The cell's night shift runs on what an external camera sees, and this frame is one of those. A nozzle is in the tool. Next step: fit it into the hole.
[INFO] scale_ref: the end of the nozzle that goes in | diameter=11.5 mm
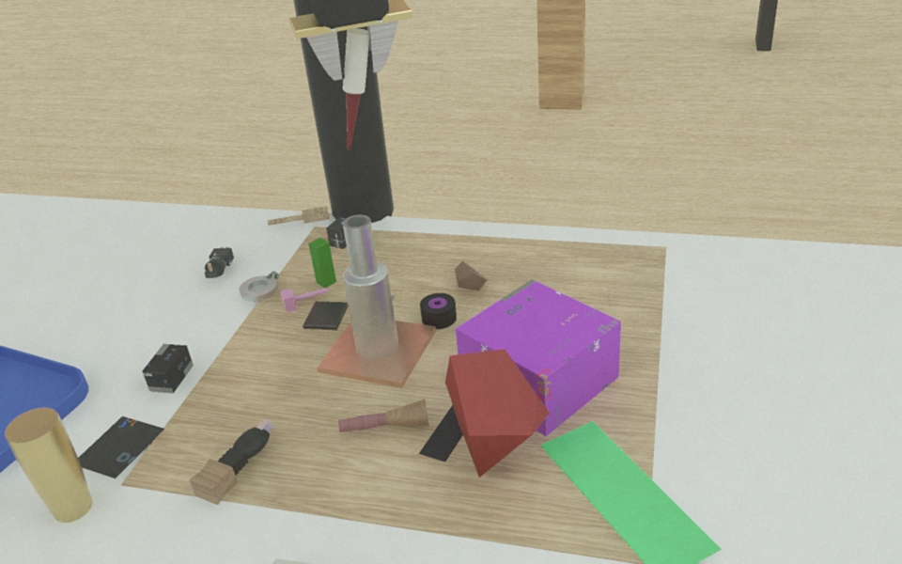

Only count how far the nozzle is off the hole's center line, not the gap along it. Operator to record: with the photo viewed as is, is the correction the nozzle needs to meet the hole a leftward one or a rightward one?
Leftward
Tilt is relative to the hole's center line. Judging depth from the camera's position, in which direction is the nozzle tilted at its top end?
Away from the camera's position
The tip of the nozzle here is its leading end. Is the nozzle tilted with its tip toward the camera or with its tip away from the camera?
It's tilted 2.9° with its tip toward the camera.
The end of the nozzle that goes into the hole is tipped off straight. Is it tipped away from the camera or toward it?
toward
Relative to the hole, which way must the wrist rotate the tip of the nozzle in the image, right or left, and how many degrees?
Right, 13.3 degrees
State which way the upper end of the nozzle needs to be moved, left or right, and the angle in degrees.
Left, 13.3 degrees
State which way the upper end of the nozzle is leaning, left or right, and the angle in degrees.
Right, 13.3 degrees
